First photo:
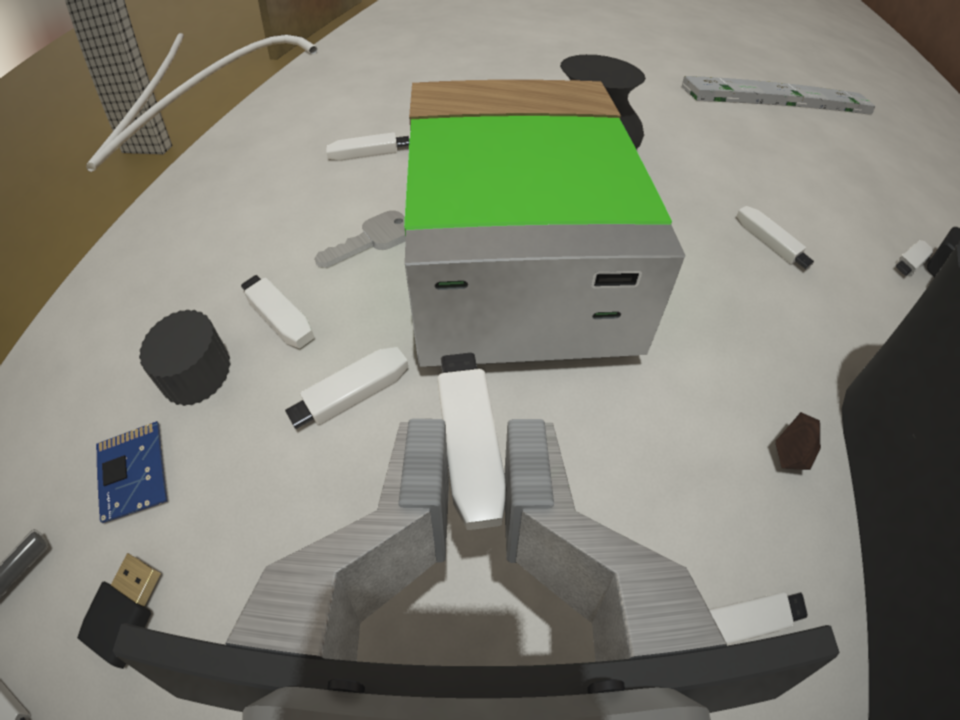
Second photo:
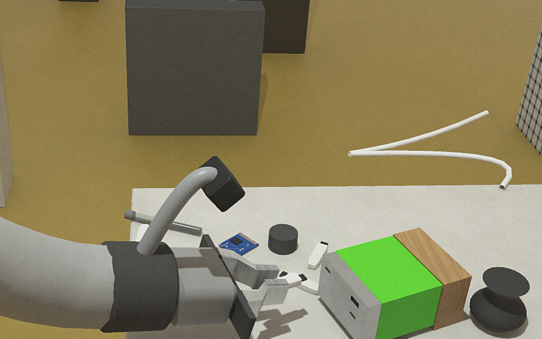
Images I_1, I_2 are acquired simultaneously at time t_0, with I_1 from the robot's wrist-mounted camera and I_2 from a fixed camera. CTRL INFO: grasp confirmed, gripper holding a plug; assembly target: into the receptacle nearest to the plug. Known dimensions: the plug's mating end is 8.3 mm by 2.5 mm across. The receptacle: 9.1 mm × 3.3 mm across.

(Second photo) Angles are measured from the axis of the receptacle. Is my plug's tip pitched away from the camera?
Yes.
